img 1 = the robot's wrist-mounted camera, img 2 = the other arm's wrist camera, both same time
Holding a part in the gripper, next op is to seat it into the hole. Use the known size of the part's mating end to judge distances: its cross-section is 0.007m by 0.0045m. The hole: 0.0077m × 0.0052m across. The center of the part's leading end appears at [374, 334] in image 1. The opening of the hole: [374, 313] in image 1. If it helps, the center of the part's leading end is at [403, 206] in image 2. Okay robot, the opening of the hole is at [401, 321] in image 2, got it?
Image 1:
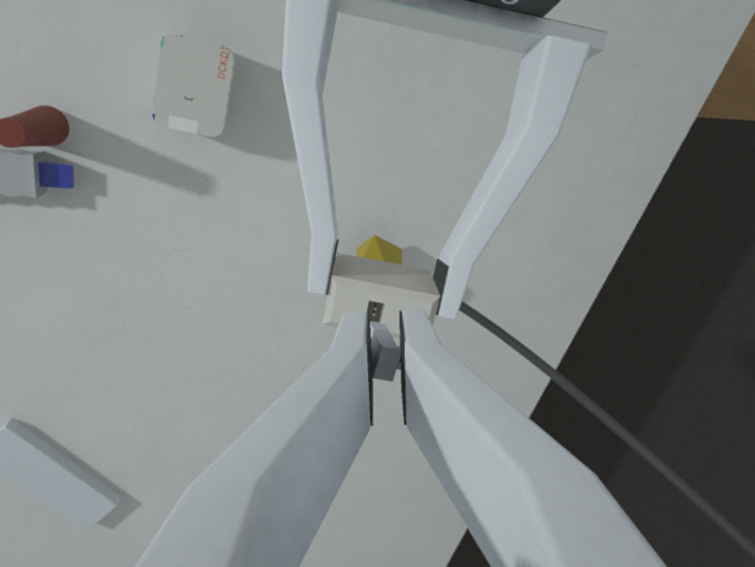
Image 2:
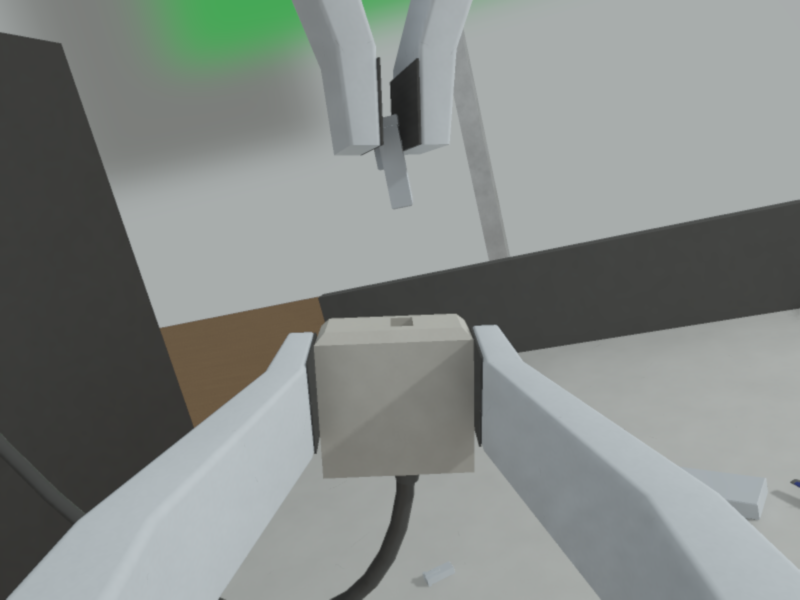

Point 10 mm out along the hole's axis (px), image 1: [375, 324]
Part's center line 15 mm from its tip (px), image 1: [384, 357]
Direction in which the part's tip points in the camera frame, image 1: [-0.18, -0.30, 0.94]
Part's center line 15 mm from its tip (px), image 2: [389, 136]
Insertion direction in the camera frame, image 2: [0.03, 0.97, 0.23]
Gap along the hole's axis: 26.8 mm
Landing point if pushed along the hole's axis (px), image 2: [407, 325]
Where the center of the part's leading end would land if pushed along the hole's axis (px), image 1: [372, 303]
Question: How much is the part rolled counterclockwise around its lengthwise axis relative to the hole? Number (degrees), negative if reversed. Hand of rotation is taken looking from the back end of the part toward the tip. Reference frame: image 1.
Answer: -3.8
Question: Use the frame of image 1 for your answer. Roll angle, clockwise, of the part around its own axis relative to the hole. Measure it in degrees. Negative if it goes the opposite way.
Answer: 3.8
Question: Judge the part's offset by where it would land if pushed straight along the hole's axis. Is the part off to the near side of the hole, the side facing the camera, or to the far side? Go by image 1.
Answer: near
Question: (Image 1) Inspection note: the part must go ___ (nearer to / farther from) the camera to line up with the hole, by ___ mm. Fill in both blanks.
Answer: Farther from, 3.4 mm
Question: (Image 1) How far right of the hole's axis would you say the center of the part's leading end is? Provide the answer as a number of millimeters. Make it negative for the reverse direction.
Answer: -0.4
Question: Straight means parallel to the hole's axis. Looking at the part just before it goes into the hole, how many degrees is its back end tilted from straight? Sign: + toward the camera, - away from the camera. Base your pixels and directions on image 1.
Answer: -2.1°
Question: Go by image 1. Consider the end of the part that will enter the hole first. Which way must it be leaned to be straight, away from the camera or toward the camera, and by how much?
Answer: Away from the camera, 2.1°
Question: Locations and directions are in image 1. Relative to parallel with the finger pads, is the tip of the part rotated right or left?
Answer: Left
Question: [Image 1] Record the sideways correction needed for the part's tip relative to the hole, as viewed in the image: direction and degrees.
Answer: Right, 9.2°
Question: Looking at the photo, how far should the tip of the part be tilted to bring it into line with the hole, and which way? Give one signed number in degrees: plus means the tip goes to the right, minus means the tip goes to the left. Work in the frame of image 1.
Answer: 9.2°
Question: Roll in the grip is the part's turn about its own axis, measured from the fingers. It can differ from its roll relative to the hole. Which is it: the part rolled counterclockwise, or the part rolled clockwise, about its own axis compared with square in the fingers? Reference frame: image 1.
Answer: Clockwise
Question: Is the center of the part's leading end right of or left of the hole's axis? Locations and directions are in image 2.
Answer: Right
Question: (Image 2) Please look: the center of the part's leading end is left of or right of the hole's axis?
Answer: Right
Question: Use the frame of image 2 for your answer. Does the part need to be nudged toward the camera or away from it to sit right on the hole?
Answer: Away from it
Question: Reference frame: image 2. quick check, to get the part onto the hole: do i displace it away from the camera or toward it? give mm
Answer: away from the camera, 3.2 mm
